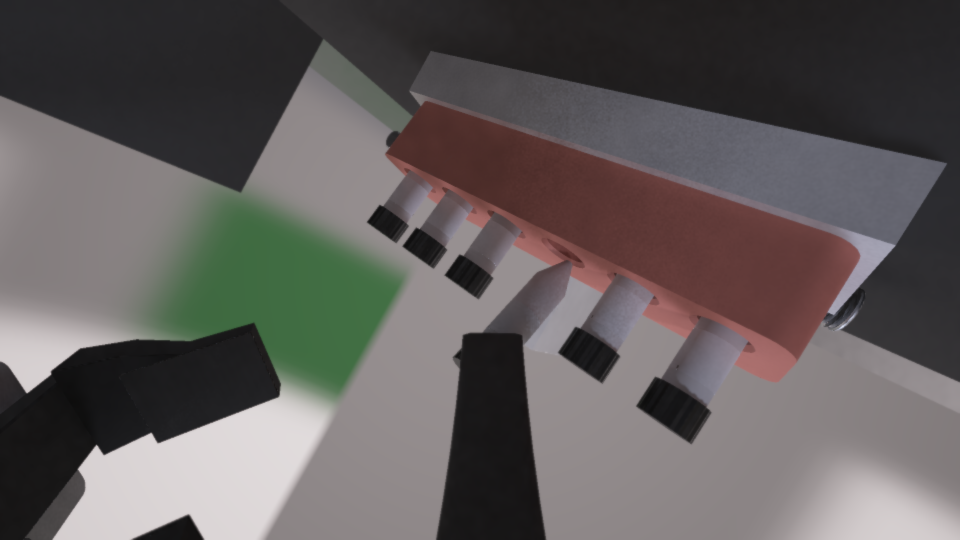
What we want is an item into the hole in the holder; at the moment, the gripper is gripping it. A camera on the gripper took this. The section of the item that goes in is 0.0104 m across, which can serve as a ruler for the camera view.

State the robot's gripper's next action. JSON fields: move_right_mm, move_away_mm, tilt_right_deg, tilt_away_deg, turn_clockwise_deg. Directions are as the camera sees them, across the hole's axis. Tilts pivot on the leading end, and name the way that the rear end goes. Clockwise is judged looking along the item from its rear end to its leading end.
{"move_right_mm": -3.1, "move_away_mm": -3.9, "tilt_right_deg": 6, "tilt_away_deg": 18, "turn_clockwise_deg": 0}
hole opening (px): [562, 253]
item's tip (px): [568, 263]
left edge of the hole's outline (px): [544, 241]
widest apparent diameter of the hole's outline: 43 px
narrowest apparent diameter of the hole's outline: 10 px
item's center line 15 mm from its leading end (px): [537, 299]
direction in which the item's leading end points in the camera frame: [0.65, -0.67, 0.37]
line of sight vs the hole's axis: 77°
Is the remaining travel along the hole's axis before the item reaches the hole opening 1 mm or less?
yes
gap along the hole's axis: 0.6 mm
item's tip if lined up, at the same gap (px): [561, 254]
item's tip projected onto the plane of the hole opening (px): [570, 261]
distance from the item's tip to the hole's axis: 4.9 mm
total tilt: 19°
